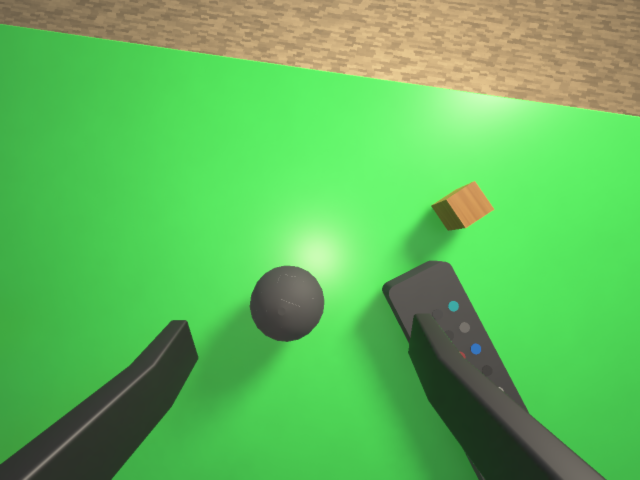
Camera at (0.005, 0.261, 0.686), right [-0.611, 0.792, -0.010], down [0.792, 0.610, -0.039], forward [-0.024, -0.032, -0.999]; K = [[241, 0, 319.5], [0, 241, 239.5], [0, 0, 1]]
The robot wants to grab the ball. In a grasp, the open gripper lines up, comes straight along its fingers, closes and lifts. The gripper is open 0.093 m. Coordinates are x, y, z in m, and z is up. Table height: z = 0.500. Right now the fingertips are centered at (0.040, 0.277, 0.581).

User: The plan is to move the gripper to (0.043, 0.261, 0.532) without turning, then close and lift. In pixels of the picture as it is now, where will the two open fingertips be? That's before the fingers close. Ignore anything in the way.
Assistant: (211, 299) and (358, 295)

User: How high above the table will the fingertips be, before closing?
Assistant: 0.032 m

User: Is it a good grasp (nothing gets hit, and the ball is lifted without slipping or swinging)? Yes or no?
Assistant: Yes

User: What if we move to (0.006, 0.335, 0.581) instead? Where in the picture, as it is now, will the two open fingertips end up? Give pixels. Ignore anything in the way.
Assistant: (347, 360) and (567, 354)

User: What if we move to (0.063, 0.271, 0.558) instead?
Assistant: (179, 350) and (357, 346)
